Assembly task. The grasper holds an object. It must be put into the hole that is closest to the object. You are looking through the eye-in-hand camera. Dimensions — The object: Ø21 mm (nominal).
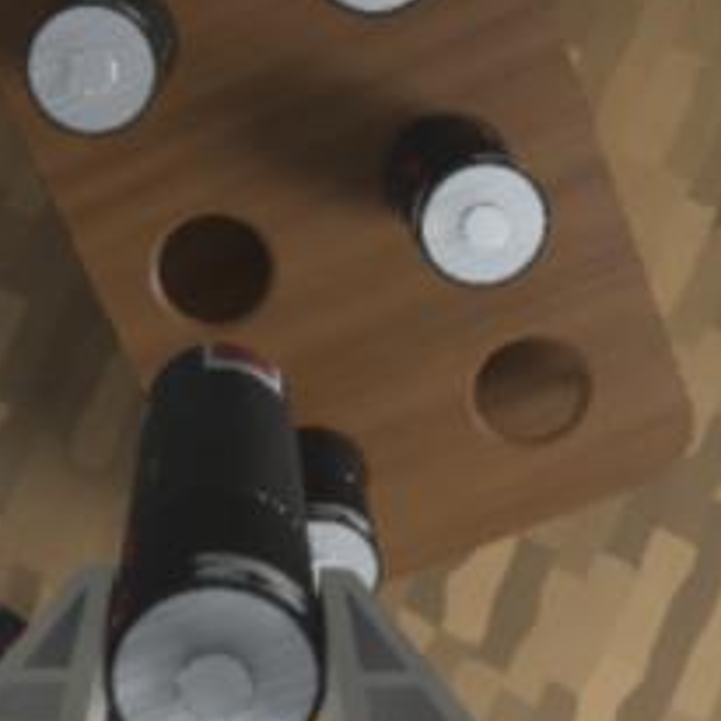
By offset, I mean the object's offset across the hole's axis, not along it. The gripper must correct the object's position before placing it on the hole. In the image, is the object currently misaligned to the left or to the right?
To the right

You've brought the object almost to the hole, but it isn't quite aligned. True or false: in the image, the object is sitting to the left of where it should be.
False

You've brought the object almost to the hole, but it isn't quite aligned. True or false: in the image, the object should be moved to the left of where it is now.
True

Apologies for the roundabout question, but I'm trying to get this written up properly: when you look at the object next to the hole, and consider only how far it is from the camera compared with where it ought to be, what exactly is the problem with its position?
It's too far from the camera

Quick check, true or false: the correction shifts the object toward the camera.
True
